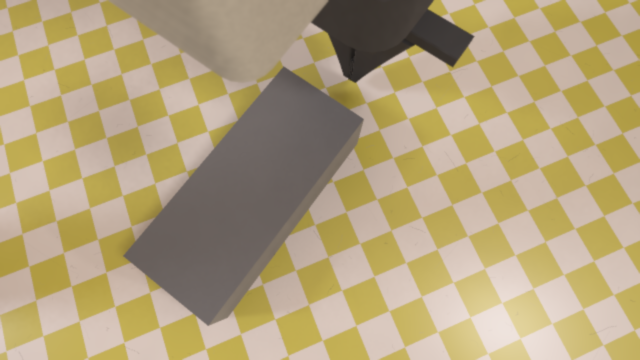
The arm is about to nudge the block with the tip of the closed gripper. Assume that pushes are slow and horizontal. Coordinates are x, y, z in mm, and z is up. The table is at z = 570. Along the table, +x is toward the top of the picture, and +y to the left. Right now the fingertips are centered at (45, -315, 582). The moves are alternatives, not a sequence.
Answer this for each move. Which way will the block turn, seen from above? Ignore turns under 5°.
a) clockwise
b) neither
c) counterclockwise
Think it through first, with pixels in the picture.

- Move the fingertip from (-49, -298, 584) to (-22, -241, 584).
Center of mass: (255, 192)
Path: (322, 238) to (215, 187)
Looking along the push, its line passes 6 mm left of the center of mass.
Pushing on the left turns it clockwise.
Answer: a

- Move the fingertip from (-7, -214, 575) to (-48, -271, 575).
Center of mass: (255, 192)
Path: (173, 164) to (272, 238)
Looking along the push, its line passes 13 mm right of the center of mass.
Pushing on the right turns it counterclockwise.
Answer: c

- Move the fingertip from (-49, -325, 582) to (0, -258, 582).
Center of mass: (255, 192)
Path: (376, 239) to (249, 149)
Looking along the push, its line passes 18 mm right of the center of mass.
Pushing on the right turns it counterclockwise.
Answer: c

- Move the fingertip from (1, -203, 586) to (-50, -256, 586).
Center of mass: (255, 192)
Path: (147, 144) to (239, 239)
Looking along the push, its line passes 22 mm right of the center of mass.
Pushing on the right turns it counterclockwise.
Answer: c

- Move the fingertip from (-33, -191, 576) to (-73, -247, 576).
Center of mass: (255, 192)
Path: (126, 209) to (224, 288)
Looking along the push, its line passes 48 mm right of the center of mass.
Pushing on the right turns it counterclockwise.
Answer: c
